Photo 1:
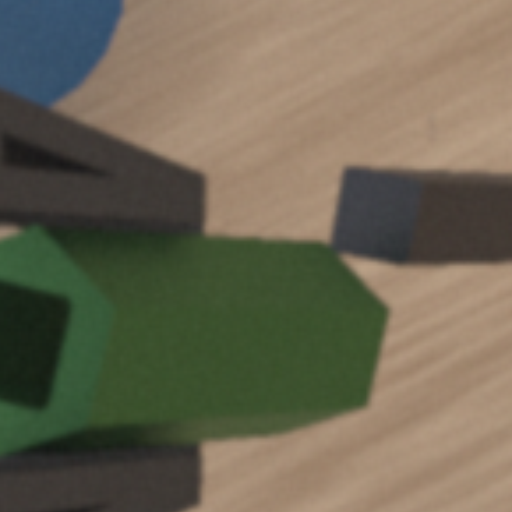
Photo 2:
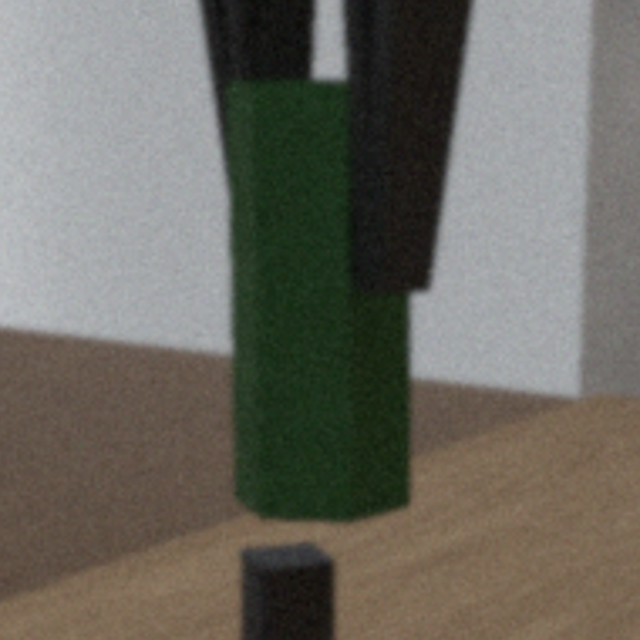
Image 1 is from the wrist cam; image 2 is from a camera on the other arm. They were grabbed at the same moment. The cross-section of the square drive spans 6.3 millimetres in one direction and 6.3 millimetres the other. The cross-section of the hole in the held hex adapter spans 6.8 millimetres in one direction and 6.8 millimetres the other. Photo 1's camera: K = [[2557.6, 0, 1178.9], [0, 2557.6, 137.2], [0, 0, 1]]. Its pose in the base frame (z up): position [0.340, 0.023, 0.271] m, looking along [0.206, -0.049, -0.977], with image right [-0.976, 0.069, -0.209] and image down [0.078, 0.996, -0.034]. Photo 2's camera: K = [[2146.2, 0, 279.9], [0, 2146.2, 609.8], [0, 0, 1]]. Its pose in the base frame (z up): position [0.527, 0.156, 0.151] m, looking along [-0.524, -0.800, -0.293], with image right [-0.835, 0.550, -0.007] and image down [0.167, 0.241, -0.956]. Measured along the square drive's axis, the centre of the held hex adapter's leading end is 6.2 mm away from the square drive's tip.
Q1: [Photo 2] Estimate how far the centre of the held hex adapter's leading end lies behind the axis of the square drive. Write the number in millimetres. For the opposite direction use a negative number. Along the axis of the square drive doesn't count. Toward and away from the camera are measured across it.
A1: -8.2
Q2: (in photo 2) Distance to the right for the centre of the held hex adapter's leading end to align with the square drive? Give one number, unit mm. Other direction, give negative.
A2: -2.7
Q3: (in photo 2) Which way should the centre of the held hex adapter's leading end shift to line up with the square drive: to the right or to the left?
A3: Left
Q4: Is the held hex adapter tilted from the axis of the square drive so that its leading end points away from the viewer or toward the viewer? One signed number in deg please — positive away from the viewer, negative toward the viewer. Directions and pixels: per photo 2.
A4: -2
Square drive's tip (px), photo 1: (375, 216)
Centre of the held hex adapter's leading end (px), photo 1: (305, 338)
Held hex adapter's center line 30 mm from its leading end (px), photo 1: (28, 342)
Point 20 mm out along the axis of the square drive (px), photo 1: (213, 215)
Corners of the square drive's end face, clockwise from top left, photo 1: (343, 164), (422, 180), (407, 268), (327, 251)
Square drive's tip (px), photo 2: (287, 555)
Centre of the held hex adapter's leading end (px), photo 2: (321, 506)
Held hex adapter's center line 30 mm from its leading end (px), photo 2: (318, 104)
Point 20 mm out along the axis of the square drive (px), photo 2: (285, 309)
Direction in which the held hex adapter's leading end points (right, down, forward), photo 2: [0.01, 0.97, 0.26]
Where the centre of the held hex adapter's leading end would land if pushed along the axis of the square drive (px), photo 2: (321, 583)
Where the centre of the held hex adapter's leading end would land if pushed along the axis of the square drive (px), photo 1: (351, 334)
